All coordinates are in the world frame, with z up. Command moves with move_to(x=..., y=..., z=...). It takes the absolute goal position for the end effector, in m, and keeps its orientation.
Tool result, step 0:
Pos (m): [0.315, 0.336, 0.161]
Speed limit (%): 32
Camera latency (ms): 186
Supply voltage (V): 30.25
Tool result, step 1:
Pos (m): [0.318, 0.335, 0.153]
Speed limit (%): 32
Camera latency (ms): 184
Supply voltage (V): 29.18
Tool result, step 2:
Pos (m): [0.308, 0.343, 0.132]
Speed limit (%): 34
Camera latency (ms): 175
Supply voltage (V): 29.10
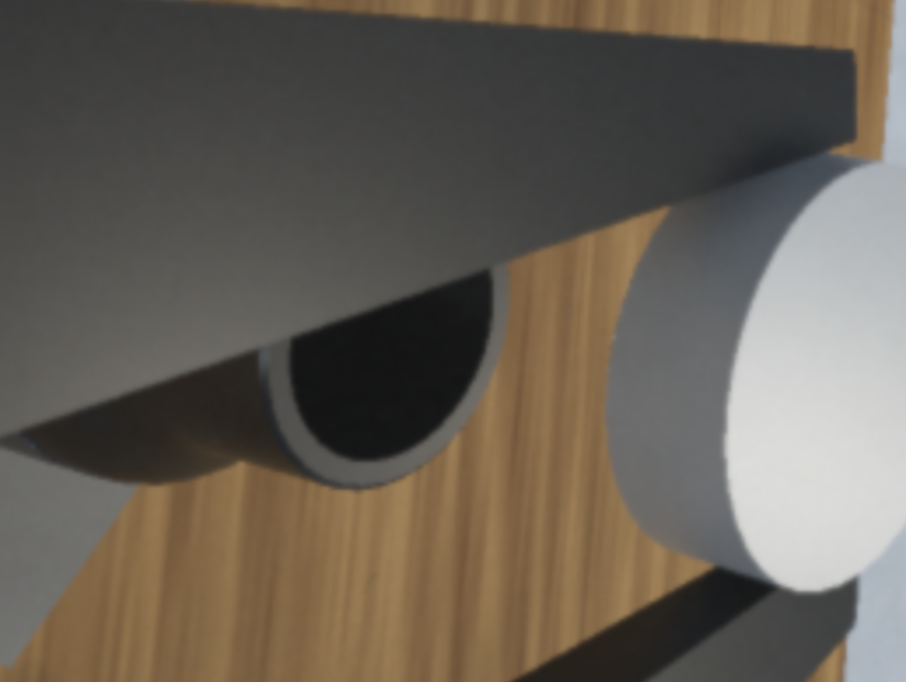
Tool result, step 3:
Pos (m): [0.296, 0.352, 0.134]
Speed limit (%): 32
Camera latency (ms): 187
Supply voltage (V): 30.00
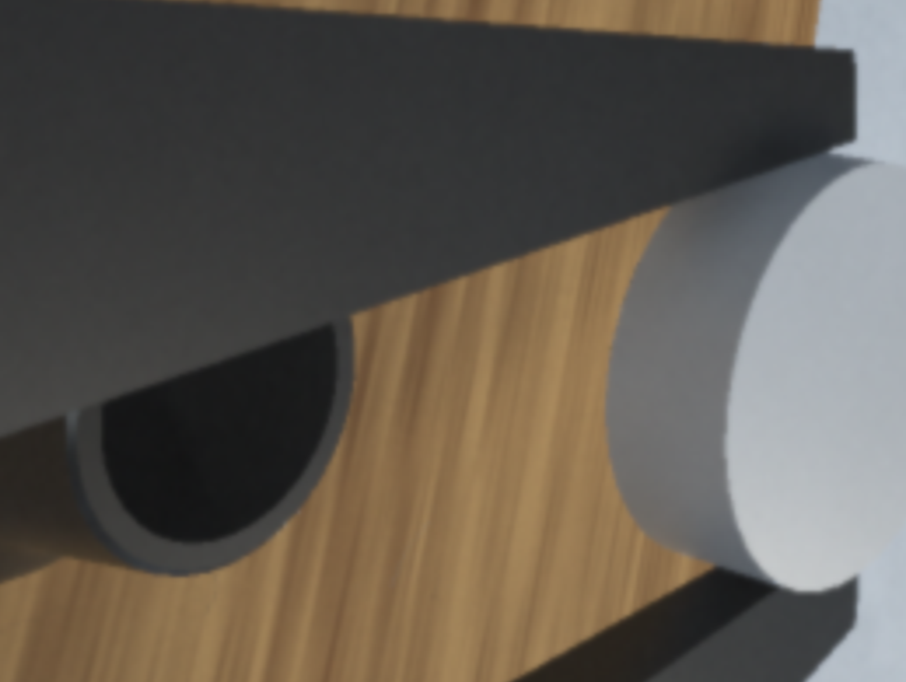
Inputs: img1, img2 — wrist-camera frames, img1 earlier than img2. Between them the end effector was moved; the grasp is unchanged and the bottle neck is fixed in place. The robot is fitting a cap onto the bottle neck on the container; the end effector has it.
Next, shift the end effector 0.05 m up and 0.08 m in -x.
move_to(x=0.216, y=0.352, z=0.184)
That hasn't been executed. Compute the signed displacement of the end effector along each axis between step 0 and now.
[-0.019, 0.016, -0.027]
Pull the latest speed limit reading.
32%
